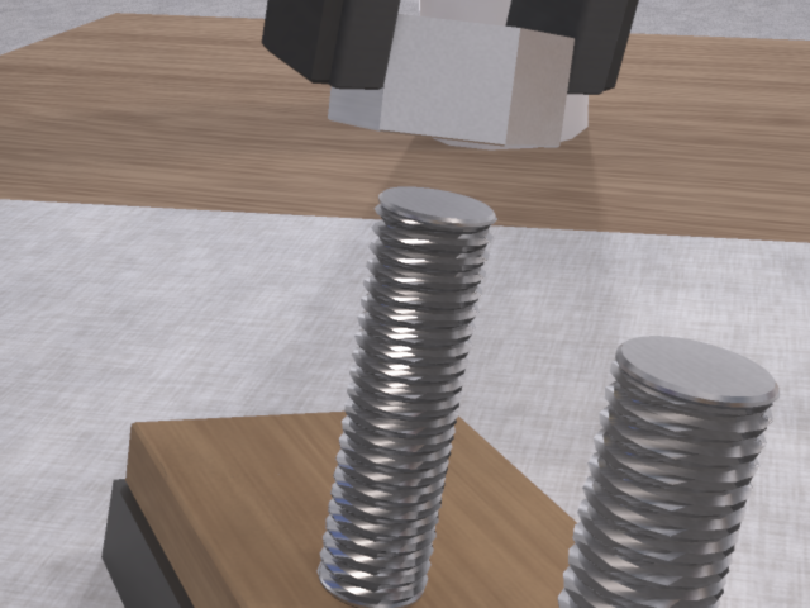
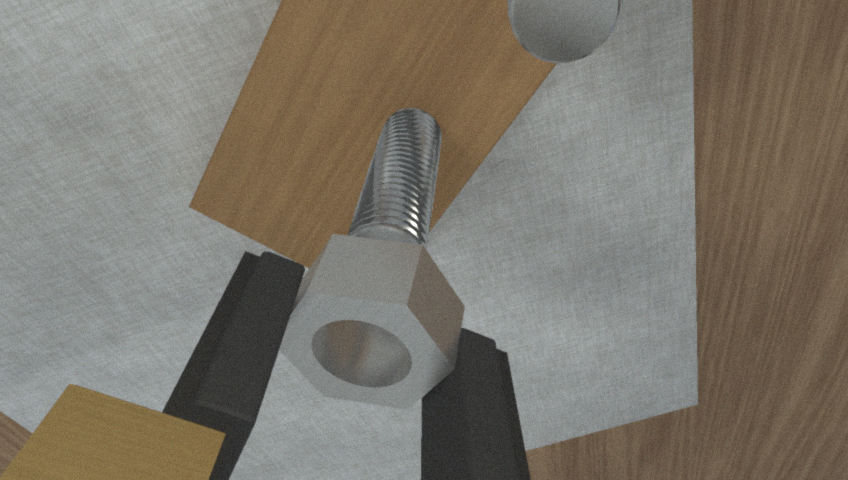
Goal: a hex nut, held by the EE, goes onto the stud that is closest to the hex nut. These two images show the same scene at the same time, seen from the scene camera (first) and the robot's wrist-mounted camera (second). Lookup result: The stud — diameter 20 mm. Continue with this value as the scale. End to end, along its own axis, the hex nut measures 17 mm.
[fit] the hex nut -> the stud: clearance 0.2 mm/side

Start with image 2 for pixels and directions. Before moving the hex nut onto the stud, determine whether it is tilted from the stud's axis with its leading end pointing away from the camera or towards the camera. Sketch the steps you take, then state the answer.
If it were straight, the hex nut would be seen about 40° from end-on
It's seen about 47° from end-on
Its tail end leans 47 - 40 = 7° away from the camera, so its leading end points towards the camera
Final answer: Towards

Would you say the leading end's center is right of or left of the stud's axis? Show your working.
Leading end at (380, 294), stud at (383, 261)
Gap along the axis ≈ 11.3 mm
Pushed straight on, it lands at (387, 263)
Its miss has a component of 4.6 px right
Scale that way ≈ 4.3 px/mm
Offset = 4.6 / 4.3 = 1.1 mm
Final answer: Right

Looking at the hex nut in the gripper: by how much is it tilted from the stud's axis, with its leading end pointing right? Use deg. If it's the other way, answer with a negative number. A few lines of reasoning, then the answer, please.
Leading end at (380, 294)
10 mm back along its center line: (369, 328)
If it were straight, that would be at (373, 325)
The difference has a component of 3.3 px left
At about 4.89 px/mm, that's 3.3 / 4.89 = 0.7 mm
Its tail end leans asin(0.7 / 10) = 4° that way, so its leading end points right
Final answer: 4
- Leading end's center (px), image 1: (443, 133)
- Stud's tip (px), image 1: (437, 202)
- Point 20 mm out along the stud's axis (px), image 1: (459, 79)
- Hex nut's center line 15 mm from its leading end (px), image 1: (454, 37)
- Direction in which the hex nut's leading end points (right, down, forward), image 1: [-0.12, 0.98, 0.19]
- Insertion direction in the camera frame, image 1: [-0.16, 0.94, 0.32]
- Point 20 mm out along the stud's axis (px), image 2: (370, 318)
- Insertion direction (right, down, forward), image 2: [0.08, -0.56, 0.83]
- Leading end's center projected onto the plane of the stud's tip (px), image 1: (431, 202)
